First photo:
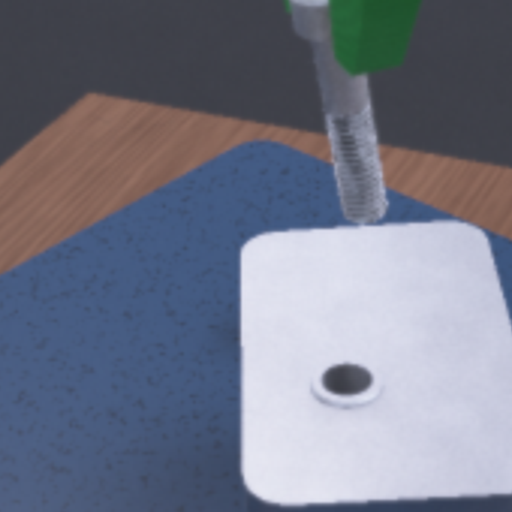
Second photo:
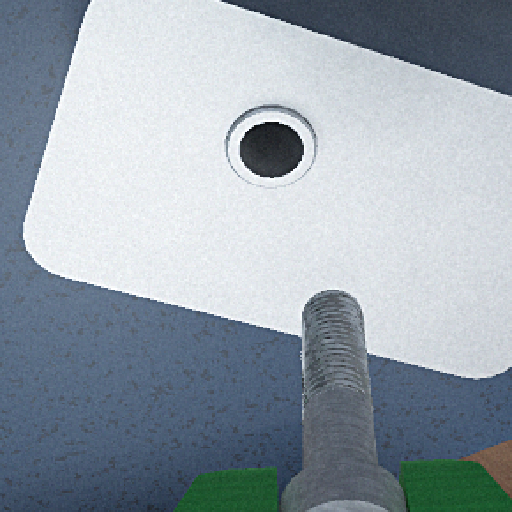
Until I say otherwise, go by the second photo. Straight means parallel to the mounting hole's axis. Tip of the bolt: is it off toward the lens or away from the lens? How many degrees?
Away from the lens, 7.9°
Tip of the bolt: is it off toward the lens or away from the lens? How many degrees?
Away from the lens, 7.9°
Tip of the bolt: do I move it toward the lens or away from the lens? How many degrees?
Toward the lens, 7.9°
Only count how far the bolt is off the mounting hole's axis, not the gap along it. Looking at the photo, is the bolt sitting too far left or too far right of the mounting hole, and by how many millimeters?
Too far right, 7.0 mm
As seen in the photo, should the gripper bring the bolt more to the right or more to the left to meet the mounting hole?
It should bring it more to the left.
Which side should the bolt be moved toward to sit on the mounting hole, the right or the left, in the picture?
left
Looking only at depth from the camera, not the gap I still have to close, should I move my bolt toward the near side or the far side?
Toward the near side.
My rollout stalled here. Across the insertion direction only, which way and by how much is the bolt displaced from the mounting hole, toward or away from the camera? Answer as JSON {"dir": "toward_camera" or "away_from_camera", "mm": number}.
{"dir": "away_from_camera", "mm": 8.0}
